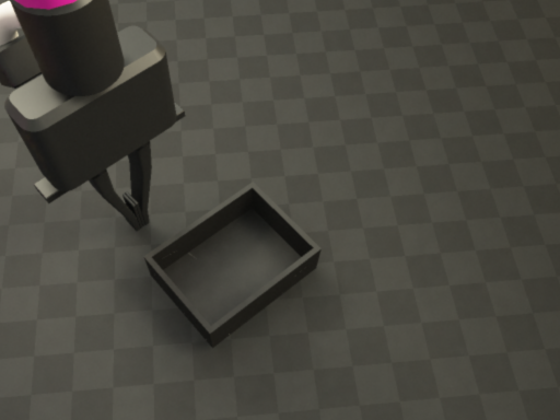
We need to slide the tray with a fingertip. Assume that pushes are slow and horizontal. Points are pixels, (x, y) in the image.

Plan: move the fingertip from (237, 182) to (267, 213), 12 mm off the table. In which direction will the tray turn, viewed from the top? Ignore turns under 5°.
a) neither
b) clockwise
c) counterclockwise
b
